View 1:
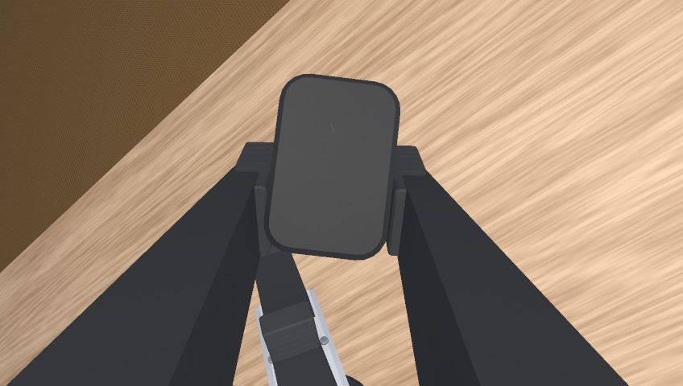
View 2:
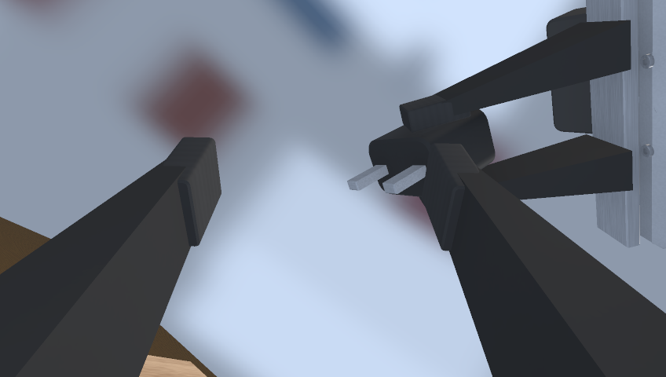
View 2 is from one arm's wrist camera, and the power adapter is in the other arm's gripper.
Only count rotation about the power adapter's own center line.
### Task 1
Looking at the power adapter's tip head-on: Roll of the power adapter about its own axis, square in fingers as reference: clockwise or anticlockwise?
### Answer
Anticlockwise
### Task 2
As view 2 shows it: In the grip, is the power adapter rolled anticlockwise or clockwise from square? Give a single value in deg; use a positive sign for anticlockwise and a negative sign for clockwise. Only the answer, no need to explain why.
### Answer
5.4
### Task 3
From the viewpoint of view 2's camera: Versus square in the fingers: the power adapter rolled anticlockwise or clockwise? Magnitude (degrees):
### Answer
5.4 degrees anticlockwise
